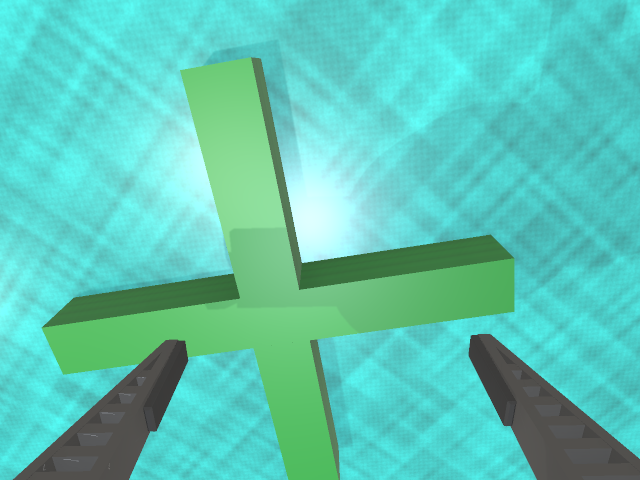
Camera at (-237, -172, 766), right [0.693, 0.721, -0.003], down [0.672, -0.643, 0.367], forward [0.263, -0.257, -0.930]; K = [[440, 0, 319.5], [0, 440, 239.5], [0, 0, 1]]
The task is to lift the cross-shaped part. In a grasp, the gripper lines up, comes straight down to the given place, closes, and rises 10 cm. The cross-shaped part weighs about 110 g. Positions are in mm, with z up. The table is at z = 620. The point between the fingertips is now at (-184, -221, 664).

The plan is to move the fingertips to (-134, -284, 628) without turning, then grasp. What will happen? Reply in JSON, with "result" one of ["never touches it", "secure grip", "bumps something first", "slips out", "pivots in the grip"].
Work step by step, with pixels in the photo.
Open fingertips: (206, 457) and (392, 454)
Their height above the table: 8 mm
Way in: clear.
The fingers overlap it by 13 mm from their tips.
Width at the pads: 19 mm
Once gripped, the pads press on it about 5° from head-on.
Weight: about 110 g
Center of mass: (278, 304), 75 mm horizontally from the middle of where it's gripped
The pads can hold that.
Answer: {"result": "secure grip"}

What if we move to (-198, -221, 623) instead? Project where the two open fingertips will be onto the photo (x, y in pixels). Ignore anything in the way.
(188, 256) and (408, 252)

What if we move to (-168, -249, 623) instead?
(200, 354) and (401, 351)
